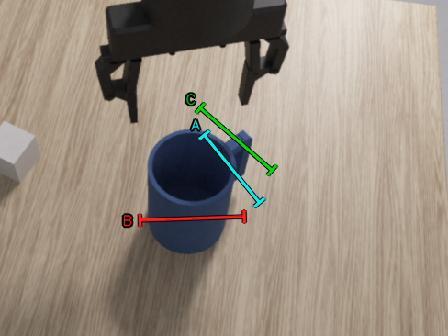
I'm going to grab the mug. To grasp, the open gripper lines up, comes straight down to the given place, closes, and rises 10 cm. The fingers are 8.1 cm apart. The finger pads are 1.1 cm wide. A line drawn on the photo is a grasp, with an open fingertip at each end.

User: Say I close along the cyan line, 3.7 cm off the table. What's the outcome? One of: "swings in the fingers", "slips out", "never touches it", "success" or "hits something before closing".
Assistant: success
